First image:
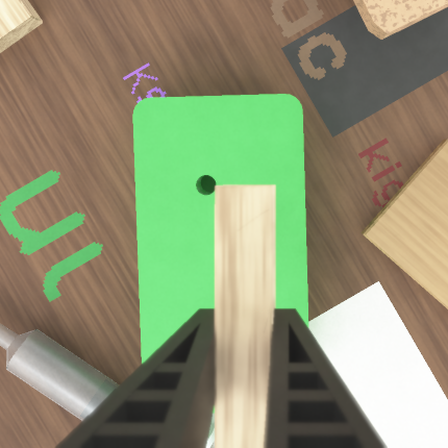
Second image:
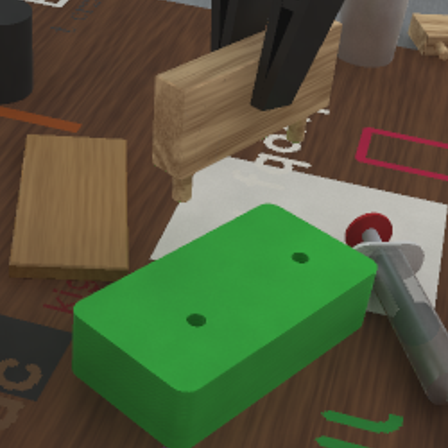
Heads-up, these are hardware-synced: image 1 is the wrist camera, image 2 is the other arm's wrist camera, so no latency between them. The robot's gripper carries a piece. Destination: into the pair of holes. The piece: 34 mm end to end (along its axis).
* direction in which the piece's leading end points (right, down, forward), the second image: [-0.05, 0.74, 0.67]
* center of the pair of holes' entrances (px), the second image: [250, 287]
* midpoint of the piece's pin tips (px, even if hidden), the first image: [253, 312]
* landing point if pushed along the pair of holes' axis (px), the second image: [227, 259]
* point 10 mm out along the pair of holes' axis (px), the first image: [204, 276]
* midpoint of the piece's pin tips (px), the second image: [240, 167]
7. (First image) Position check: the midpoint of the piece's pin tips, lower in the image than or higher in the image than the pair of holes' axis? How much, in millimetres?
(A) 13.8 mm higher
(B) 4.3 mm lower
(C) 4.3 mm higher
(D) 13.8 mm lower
B
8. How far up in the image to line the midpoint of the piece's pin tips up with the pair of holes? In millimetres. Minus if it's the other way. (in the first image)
4.3
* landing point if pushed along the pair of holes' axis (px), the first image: [259, 285]
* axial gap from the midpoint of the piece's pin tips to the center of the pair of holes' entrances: 30.0 mm
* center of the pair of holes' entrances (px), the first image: [208, 269]
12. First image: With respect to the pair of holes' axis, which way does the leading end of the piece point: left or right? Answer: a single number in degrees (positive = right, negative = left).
0
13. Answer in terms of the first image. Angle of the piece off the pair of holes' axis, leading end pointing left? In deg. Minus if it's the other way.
0
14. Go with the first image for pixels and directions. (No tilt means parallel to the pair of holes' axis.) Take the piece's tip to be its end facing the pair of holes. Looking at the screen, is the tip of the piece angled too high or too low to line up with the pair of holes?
Too low
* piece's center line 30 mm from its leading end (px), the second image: [252, 64]
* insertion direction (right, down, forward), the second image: [-0.09, 0.76, 0.64]
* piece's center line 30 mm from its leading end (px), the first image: [244, 344]
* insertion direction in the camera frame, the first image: [0.00, -0.03, 1.00]
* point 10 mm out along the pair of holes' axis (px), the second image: [255, 258]
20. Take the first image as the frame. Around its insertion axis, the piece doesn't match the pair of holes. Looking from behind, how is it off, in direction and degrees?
Clockwise by 2°
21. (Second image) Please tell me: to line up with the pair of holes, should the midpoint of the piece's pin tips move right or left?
right
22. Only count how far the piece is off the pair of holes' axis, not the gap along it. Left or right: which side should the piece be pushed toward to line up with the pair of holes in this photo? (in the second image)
right
